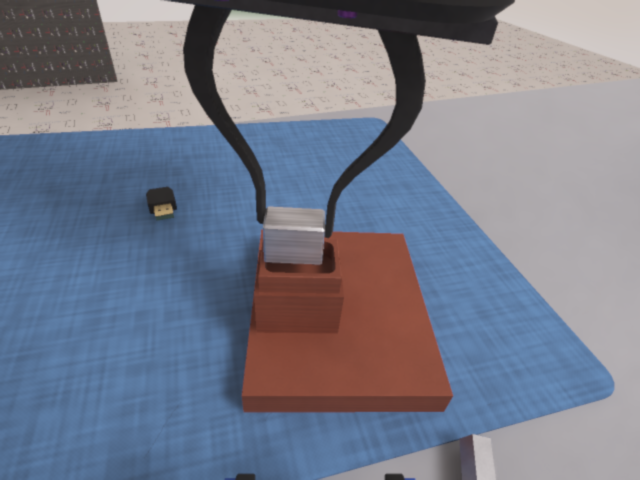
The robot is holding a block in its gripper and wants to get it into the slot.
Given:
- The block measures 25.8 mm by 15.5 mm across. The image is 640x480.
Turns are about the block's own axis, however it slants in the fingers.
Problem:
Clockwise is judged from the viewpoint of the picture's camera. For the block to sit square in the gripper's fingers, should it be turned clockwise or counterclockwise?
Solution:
Clockwise
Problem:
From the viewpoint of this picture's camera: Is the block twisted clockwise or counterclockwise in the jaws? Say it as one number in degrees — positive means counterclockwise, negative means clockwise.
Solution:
14
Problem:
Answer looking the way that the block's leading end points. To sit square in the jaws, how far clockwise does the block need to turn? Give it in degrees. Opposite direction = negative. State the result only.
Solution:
14
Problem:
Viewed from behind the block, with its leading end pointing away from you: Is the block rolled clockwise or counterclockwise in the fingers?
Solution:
Counterclockwise
